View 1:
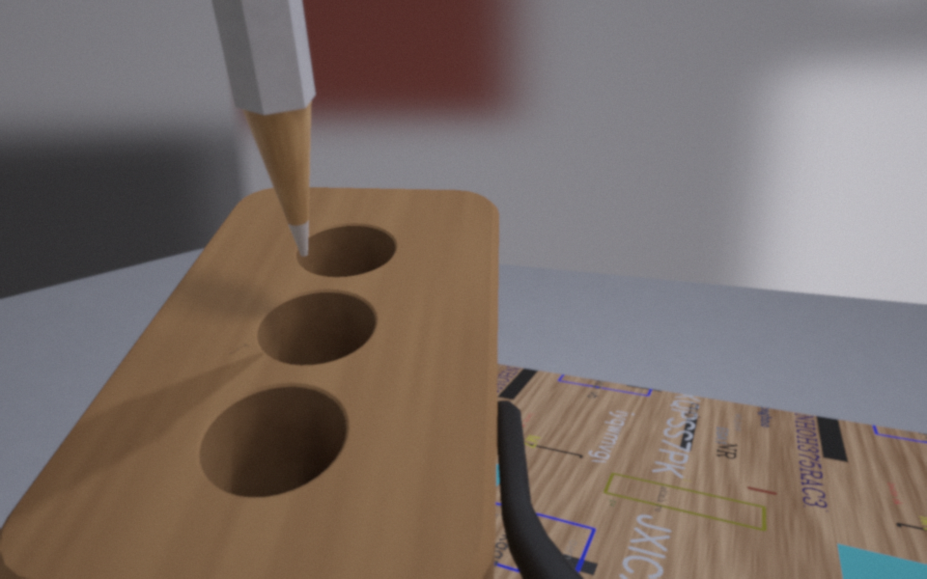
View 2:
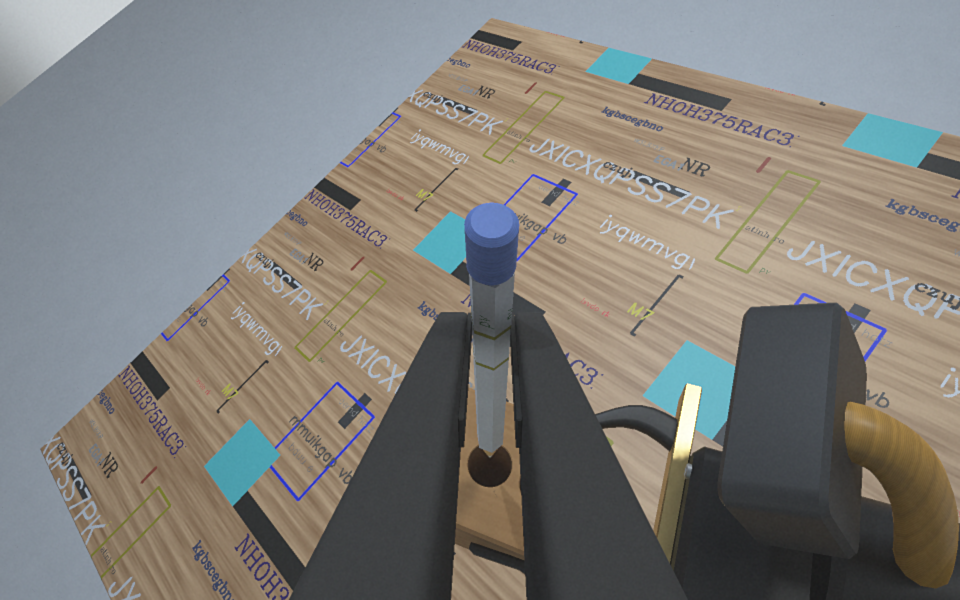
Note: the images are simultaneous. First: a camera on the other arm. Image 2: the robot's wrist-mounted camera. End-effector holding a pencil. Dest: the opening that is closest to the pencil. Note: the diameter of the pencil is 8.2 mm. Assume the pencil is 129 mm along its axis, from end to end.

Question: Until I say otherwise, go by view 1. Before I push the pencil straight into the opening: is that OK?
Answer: Yes. It's lined up and straight, so slide it straight in.
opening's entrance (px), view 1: (316, 324)
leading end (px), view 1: (304, 254)
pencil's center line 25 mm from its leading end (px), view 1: (264, 33)
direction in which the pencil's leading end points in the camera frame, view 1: [0.00, 0.81, 0.58]
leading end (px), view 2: (489, 456)
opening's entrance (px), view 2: (489, 464)
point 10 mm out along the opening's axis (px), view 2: (489, 456)
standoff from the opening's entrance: 0.0106 m
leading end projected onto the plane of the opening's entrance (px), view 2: (489, 464)
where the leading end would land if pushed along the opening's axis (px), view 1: (316, 324)
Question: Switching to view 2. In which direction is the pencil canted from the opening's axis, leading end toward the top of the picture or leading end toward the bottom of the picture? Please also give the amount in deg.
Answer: 0°
